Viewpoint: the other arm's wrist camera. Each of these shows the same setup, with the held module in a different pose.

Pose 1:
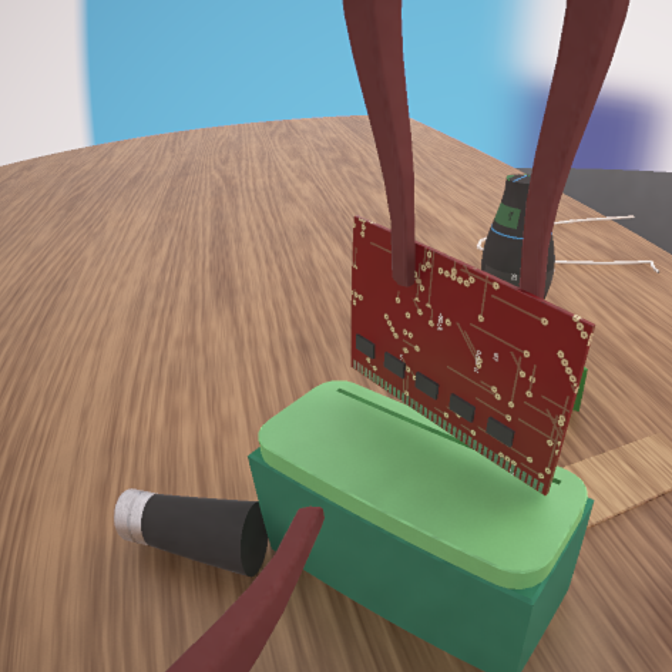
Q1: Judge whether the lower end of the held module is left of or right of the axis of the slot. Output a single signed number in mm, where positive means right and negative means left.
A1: -0.1
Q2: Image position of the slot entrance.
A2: (438, 432)

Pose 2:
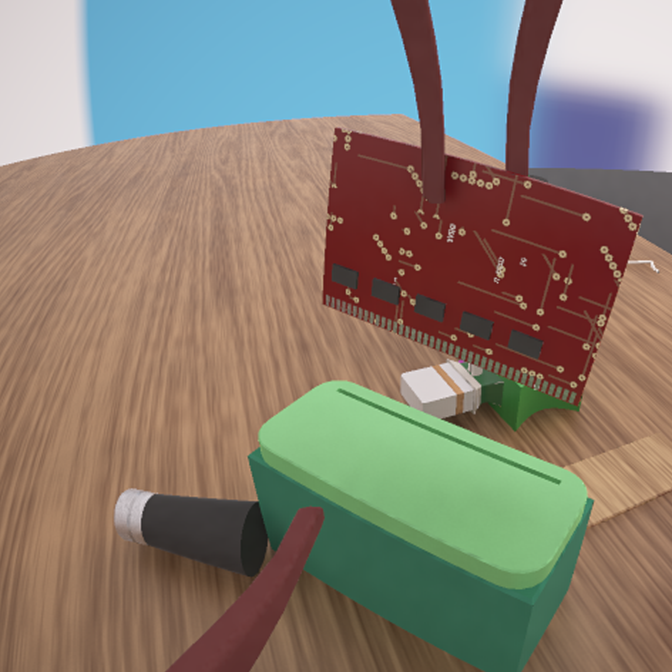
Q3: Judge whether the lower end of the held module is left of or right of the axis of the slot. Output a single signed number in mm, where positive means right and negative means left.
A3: 0.0
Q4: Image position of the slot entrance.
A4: (438, 432)

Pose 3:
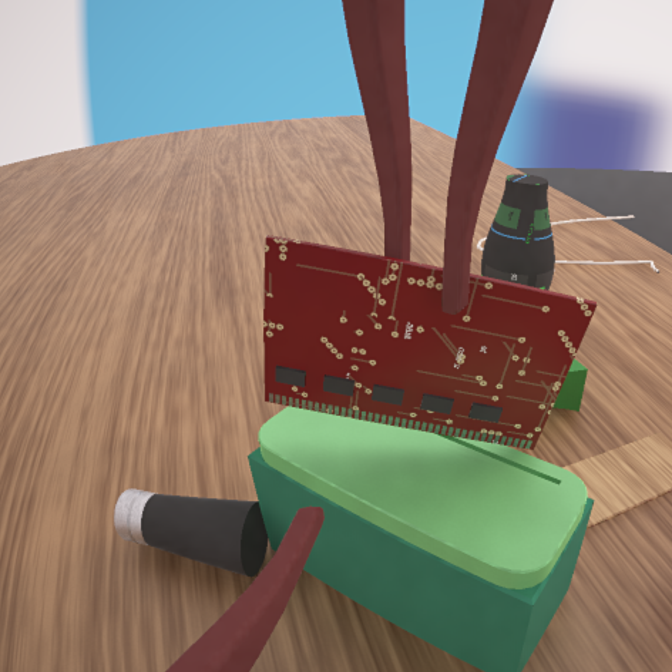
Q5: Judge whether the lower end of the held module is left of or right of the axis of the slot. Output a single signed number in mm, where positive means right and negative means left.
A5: -11.8
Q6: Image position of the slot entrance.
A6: (438, 432)

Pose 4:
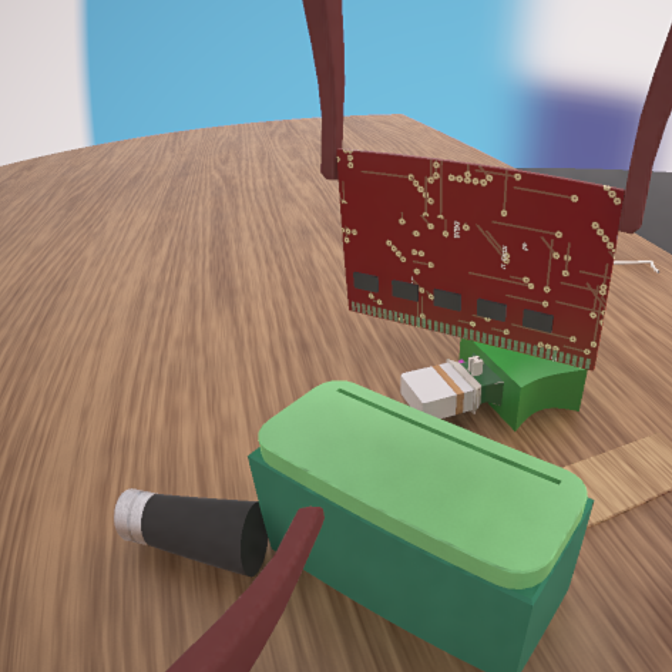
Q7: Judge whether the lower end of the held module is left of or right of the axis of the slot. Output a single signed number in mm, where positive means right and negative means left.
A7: 6.2
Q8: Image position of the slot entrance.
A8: (438, 432)

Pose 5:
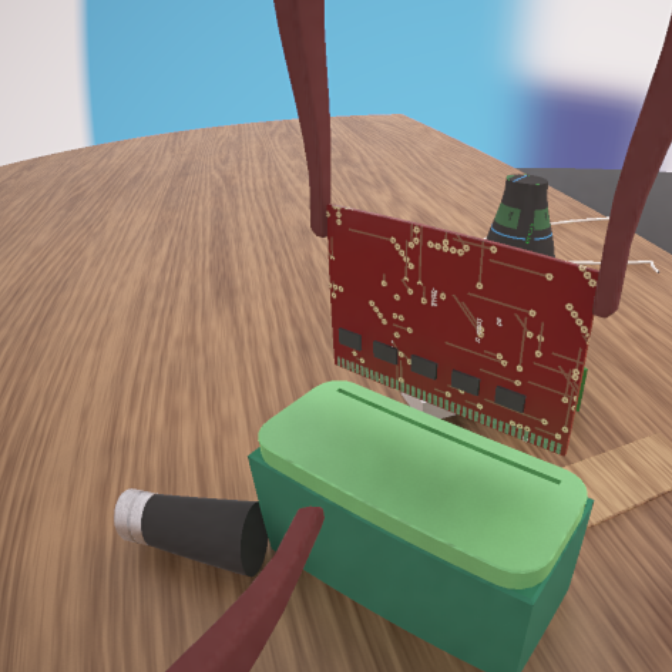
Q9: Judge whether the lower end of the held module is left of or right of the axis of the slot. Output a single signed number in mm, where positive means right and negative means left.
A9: 0.0
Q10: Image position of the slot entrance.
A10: (438, 432)

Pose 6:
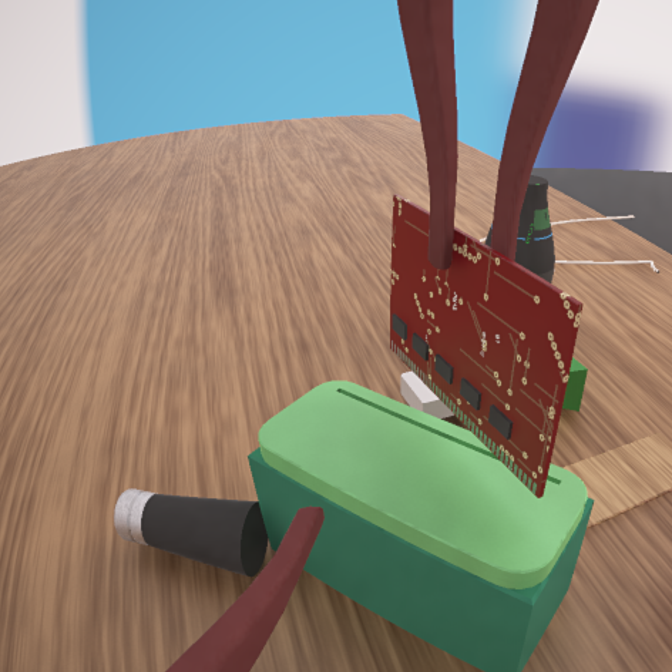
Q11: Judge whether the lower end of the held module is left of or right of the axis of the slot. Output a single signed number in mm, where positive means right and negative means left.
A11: 4.5
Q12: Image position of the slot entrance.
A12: (438, 432)

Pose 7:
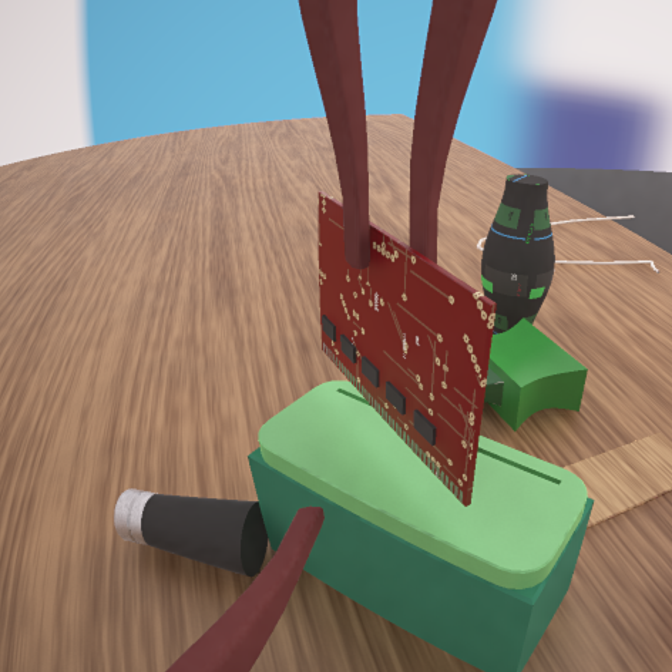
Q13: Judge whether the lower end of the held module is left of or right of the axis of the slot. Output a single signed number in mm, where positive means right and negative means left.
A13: -16.6
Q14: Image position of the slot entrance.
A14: (438, 432)
